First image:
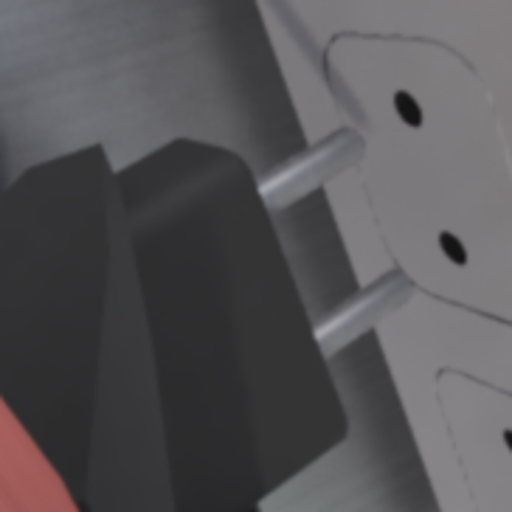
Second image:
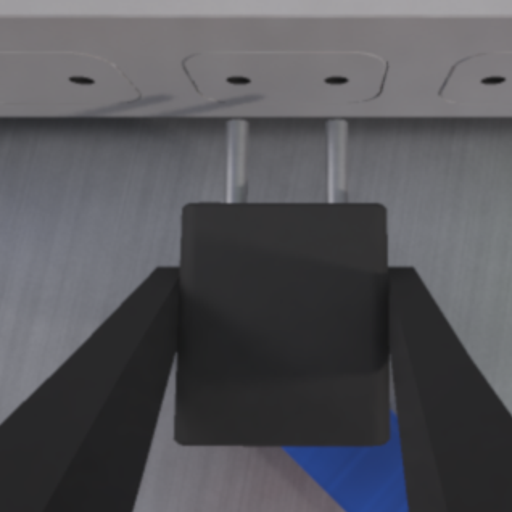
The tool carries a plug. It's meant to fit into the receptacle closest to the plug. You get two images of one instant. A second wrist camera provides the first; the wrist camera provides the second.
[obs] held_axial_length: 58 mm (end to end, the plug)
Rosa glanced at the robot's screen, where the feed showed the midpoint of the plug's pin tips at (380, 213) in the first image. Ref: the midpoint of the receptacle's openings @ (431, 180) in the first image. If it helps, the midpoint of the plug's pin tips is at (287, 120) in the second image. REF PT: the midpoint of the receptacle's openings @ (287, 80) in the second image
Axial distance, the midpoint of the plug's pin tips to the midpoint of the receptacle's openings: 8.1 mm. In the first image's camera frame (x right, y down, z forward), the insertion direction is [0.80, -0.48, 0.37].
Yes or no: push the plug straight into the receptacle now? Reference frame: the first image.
Yes. It's lined up and straight, so slide it straight in.

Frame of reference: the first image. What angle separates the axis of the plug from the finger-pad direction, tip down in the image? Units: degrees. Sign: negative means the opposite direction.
0.0
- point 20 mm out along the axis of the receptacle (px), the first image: (301, 264)
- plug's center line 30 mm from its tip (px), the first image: (170, 349)
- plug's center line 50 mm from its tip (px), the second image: (284, 390)
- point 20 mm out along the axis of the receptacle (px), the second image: (286, 182)
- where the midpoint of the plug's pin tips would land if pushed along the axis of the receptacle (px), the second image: (287, 80)
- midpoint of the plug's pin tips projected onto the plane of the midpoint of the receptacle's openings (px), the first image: (431, 180)
